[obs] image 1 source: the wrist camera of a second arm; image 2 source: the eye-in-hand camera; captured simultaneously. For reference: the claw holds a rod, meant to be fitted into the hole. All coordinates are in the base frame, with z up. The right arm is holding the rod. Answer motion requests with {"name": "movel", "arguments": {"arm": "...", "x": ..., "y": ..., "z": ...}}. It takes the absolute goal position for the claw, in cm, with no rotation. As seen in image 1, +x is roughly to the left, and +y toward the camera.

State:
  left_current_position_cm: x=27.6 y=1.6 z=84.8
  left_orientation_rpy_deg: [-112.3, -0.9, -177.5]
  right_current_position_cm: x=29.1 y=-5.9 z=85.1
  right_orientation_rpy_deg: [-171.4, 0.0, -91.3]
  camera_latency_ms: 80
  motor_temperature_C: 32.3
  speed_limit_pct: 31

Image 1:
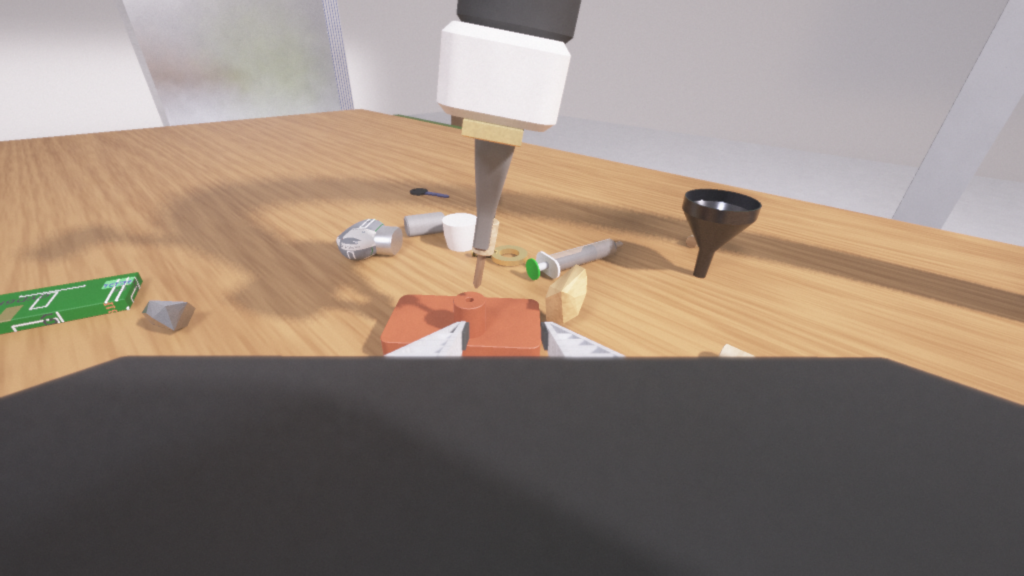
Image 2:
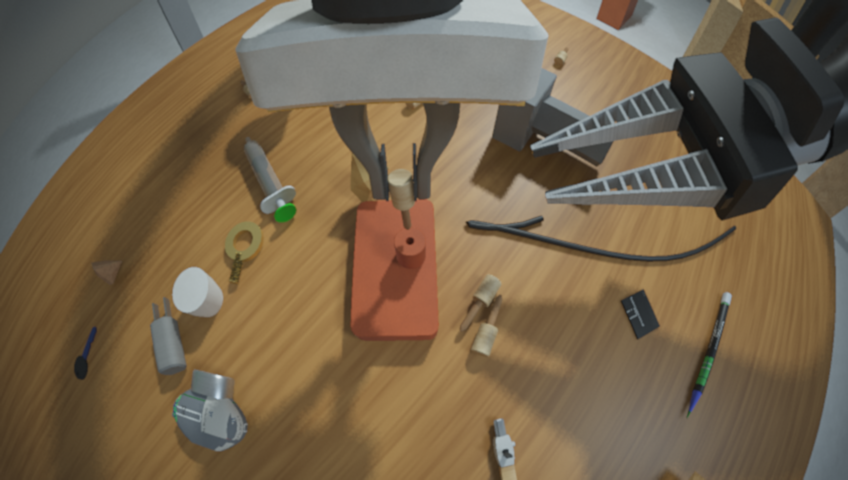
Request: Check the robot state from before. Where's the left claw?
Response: x=27.6 y=1.6 z=84.8
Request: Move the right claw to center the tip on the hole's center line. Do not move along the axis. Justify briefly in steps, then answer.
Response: Now at x=29.1 y=-5.9 z=85.1
Move by x=0.4 y=0.1 z=0.0
x: 29.1 + 0.4 = 29.5
y: -5.9 + 0.1 = -5.8
z: 85.1 + 0.0 = 85.1
Answer: {"name": "movel", "arguments": {"arm": "right", "x": 29.5, "y": -5.8, "z": 85.1}}
